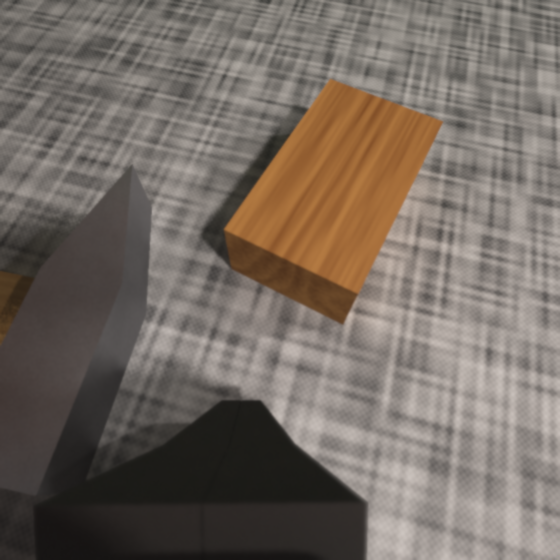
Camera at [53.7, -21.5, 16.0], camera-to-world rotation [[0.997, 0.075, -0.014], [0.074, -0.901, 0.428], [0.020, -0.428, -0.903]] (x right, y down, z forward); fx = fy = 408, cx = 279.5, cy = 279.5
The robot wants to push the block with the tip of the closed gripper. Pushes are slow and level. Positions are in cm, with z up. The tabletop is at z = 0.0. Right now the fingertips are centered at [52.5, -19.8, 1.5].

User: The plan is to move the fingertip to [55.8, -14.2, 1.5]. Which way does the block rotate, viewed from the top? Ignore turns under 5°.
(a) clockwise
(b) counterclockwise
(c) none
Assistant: b

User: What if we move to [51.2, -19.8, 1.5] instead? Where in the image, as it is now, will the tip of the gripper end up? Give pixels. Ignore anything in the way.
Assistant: [203, 410]

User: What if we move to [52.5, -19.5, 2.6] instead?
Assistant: [240, 399]

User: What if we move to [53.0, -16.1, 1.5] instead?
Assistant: [264, 314]

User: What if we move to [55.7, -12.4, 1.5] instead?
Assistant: [337, 234]
